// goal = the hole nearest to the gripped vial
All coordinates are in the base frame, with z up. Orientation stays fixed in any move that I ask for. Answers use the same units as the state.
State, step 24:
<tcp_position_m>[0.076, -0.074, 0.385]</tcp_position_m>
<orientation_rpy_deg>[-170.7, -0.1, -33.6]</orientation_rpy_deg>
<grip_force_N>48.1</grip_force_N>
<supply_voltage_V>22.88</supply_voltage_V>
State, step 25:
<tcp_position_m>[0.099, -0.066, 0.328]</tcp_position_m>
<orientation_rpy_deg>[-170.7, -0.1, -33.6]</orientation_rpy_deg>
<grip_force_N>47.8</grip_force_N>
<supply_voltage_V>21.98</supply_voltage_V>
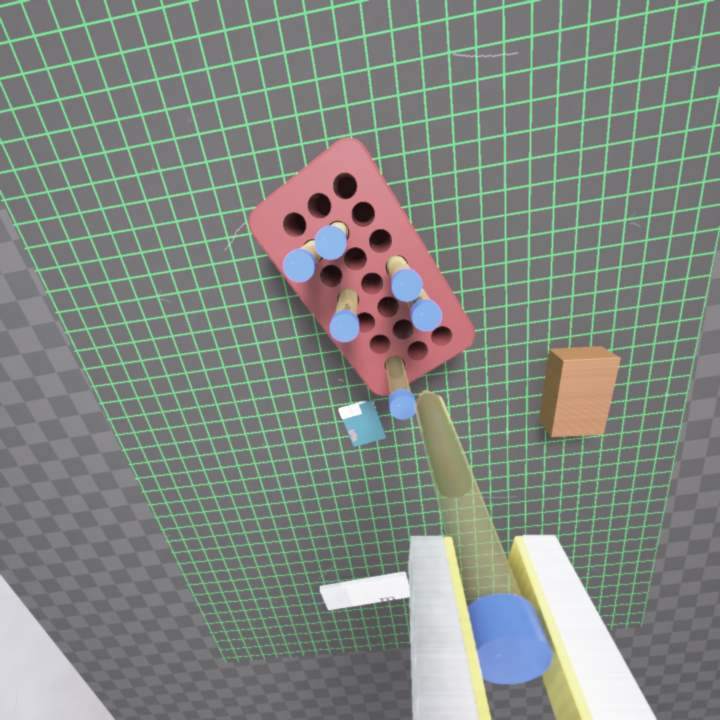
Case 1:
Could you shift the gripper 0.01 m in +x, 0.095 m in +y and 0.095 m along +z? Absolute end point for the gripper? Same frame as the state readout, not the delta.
[0.109, 0.029, 0.423]
